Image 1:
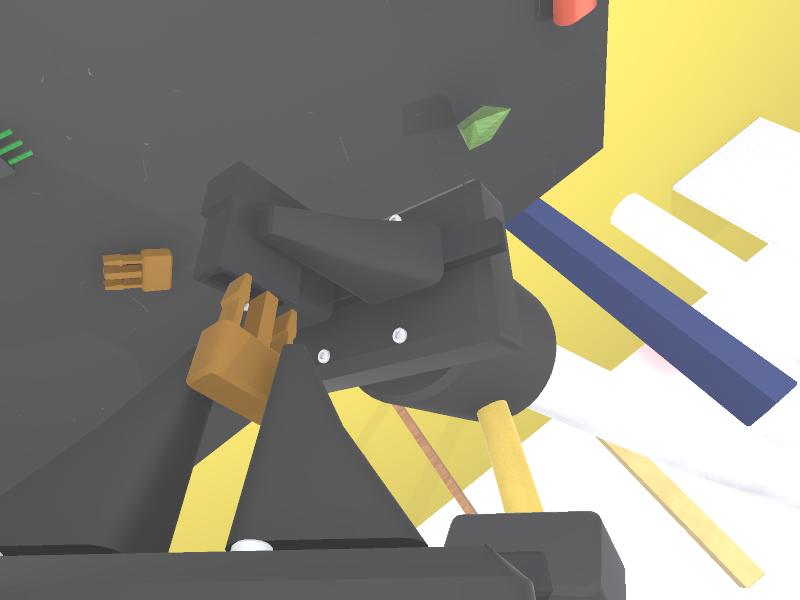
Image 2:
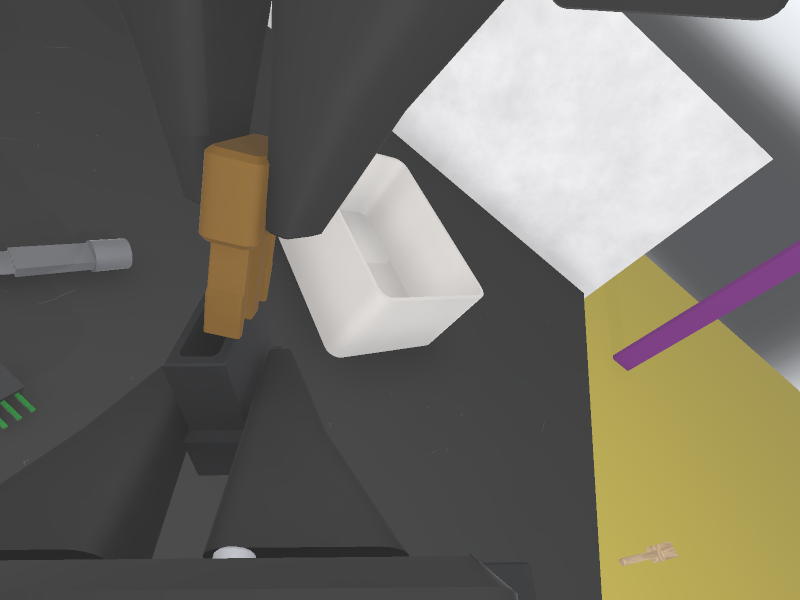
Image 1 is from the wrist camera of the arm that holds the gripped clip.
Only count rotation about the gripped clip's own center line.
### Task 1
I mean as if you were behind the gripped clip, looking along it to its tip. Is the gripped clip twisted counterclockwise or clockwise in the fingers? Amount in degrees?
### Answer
counterclockwise, 32°
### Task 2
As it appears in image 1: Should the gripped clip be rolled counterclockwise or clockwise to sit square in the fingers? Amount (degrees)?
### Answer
clockwise, 32°
